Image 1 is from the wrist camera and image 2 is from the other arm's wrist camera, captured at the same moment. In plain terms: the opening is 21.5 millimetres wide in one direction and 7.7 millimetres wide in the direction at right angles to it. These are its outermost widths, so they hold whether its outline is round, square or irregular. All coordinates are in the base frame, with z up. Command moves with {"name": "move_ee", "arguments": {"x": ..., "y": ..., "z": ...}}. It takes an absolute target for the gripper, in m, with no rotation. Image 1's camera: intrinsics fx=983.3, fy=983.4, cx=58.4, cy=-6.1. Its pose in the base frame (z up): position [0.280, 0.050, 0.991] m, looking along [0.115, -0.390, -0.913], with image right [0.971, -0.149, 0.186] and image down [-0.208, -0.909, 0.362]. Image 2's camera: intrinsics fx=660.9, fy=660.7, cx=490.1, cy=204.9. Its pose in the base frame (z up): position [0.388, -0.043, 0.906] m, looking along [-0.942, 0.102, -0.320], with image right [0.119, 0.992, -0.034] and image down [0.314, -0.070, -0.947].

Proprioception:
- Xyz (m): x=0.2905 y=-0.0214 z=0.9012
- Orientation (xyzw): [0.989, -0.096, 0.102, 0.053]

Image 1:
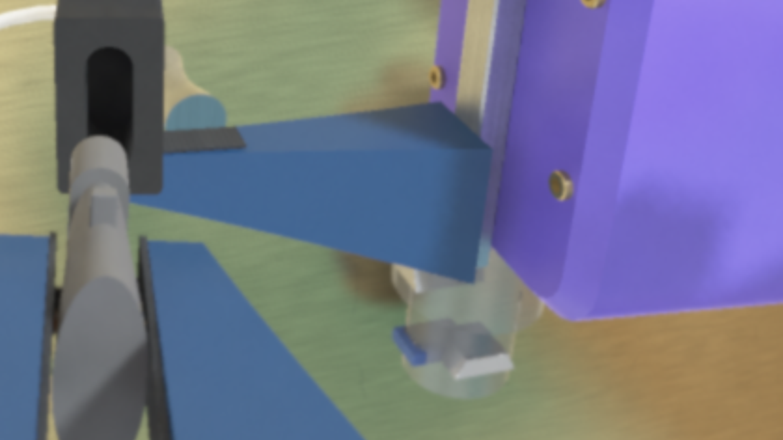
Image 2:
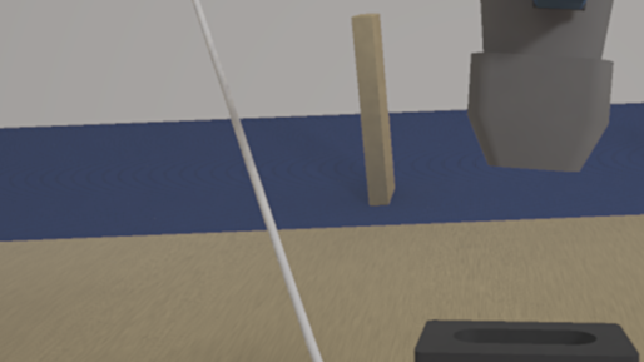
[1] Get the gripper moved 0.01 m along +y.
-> {"name": "move_ee", "arguments": {"x": 0.2905, "y": -0.0114, "z": 0.9012}}
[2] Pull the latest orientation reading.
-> [0.989, -0.096, 0.102, 0.053]
